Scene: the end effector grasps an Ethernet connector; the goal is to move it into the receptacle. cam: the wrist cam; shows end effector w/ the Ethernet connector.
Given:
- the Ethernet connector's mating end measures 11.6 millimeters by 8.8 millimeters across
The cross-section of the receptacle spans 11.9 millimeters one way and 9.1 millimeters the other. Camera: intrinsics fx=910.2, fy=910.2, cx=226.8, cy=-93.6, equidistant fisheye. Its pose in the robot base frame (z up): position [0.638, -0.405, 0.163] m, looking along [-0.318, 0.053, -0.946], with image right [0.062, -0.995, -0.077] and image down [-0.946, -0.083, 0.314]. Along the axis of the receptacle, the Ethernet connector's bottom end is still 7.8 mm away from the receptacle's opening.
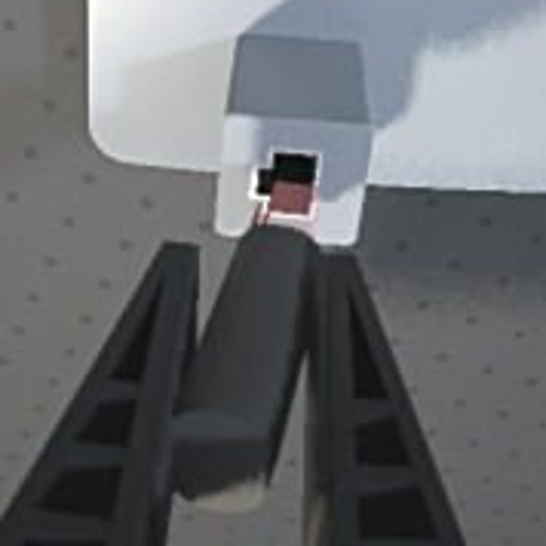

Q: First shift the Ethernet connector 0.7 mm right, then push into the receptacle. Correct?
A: No. That move goes the wrong way. Tilt the Ethernet connector's back end 9° right and 3° away from the camera, pivoting on its leading end. Shift the Ethernet connector 0.7 mm left. Then push it straight in.
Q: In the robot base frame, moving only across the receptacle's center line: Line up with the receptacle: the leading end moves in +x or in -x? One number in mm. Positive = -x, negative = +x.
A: -0.2
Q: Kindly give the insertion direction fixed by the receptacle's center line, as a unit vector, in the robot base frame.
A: [0.00, 0.00, -1.00]
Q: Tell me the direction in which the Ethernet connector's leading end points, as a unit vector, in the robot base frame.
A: [-0.05, -0.15, -0.99]
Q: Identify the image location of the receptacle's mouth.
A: (292, 184)
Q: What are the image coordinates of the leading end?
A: (295, 216)
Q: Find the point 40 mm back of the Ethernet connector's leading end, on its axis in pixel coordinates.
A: (237, 405)
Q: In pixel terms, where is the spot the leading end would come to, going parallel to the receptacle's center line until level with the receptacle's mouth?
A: (296, 185)
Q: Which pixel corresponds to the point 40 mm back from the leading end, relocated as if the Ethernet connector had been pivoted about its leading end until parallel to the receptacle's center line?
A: (289, 422)
